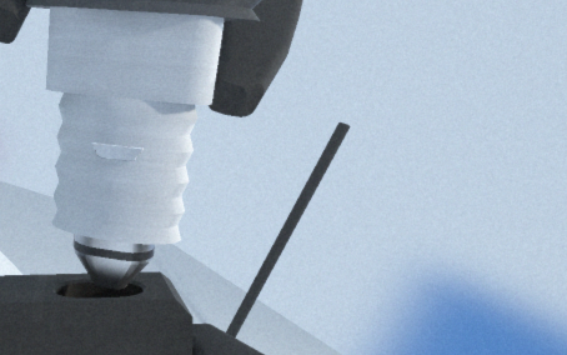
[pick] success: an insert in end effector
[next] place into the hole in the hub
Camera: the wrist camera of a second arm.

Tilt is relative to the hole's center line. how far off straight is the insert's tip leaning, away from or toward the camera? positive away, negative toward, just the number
+7.6°
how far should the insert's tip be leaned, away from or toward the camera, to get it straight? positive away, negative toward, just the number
-7.6°
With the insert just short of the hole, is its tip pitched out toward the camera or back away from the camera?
Back away from the camera
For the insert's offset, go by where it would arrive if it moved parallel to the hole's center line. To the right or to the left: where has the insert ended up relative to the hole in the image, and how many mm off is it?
To the right, 1.9 mm
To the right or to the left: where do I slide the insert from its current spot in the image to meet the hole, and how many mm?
To the left, 1.9 mm
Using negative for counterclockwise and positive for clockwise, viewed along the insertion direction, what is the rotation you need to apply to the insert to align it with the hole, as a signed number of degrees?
-14.0°
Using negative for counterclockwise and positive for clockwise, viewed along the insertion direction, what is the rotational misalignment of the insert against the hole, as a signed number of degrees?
+14.0°
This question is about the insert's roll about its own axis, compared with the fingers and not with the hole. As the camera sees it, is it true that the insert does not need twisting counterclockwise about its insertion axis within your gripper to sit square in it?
No
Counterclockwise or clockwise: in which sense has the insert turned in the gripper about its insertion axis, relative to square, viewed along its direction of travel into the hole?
Clockwise
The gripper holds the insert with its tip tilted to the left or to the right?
The tip is tilted to the left.
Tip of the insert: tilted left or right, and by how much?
Left by 5.8°
